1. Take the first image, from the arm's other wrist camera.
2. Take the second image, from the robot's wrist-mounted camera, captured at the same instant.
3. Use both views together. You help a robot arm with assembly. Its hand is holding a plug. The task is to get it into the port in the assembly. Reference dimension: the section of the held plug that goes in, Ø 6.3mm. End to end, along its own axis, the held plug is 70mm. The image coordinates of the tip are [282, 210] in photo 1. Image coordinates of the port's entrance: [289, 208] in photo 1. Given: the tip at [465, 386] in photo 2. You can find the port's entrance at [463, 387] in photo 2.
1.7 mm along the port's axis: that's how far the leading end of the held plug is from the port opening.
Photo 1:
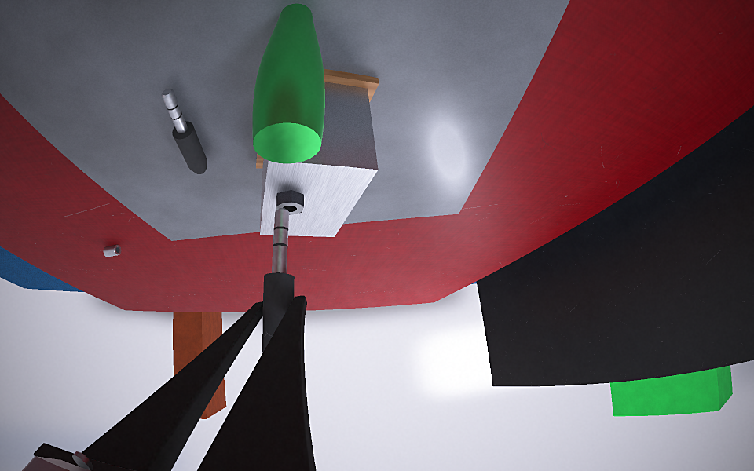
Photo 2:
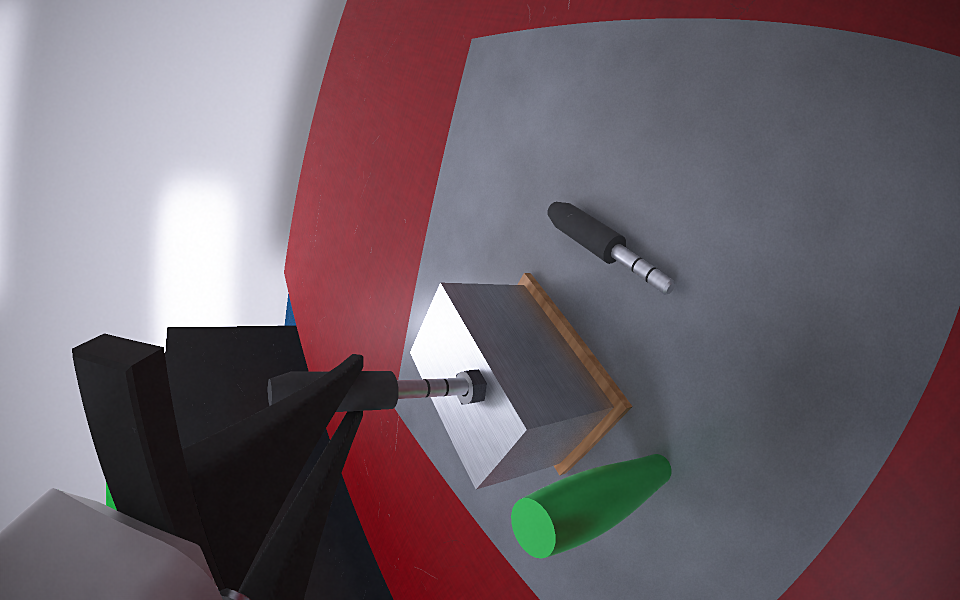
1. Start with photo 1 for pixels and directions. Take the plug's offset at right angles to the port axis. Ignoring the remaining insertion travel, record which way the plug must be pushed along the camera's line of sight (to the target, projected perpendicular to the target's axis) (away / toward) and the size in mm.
Away, 2.0 mm
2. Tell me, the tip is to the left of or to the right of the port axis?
Left
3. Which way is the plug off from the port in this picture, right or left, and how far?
Left, 3.3 mm
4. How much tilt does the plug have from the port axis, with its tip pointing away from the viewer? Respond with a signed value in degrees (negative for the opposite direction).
-1
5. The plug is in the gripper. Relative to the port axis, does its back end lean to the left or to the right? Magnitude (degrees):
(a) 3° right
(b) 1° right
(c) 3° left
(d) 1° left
c
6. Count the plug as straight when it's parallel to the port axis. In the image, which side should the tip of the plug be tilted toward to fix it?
Left
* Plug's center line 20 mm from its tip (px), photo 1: [279, 253]
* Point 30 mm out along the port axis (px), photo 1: [290, 273]
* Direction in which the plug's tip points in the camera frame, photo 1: [-0.05, -0.94, 0.35]
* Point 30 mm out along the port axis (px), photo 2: [390, 396]
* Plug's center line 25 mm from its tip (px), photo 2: [403, 389]
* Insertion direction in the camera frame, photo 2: [0.82, 0.00, 0.58]
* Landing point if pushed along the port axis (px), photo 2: [469, 385]
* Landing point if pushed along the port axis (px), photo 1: [282, 206]
